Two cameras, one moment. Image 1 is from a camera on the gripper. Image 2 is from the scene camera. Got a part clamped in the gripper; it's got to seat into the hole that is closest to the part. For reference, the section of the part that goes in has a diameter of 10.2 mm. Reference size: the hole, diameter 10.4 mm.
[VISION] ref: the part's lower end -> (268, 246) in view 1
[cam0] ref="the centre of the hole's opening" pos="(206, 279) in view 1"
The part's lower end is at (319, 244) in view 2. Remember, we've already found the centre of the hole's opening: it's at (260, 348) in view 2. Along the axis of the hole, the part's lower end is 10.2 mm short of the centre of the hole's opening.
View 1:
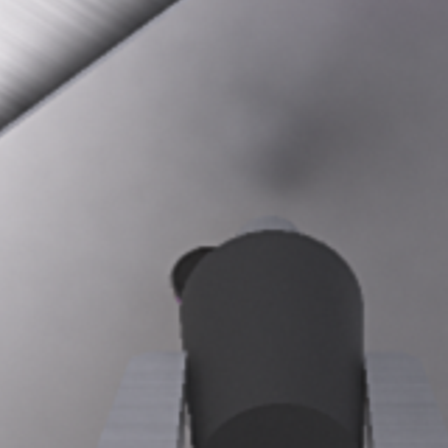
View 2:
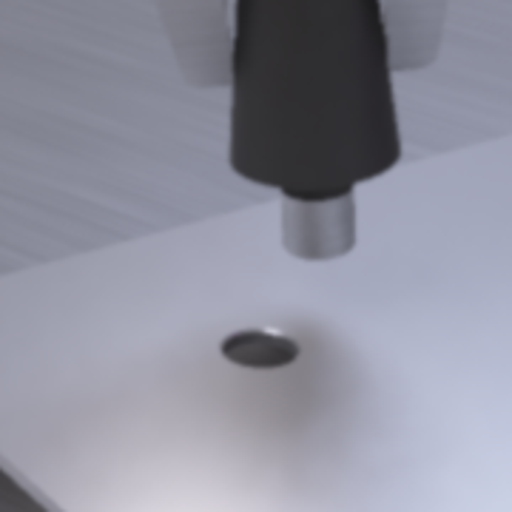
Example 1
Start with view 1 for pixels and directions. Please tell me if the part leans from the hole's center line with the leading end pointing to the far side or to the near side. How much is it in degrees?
0.9 deg to the far side
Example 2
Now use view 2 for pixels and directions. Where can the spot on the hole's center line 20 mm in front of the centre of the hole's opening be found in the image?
(265, 214)
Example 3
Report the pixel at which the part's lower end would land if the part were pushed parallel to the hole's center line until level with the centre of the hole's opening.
(316, 309)
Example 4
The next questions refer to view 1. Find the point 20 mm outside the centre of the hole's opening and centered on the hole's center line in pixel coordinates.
(217, 375)
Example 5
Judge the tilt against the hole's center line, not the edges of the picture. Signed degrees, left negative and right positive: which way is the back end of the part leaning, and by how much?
-5.4°
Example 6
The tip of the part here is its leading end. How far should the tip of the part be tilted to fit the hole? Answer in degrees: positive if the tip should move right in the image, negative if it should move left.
-5.4°
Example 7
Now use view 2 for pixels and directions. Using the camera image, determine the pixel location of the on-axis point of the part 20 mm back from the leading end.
(312, 110)
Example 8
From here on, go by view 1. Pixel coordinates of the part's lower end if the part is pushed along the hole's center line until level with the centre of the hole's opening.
(260, 205)
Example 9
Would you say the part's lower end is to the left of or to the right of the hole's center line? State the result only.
right
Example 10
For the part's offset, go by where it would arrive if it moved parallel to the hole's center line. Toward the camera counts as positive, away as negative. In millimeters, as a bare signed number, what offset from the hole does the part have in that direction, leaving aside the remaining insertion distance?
10.4
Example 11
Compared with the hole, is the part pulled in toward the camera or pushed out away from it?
Pulled in
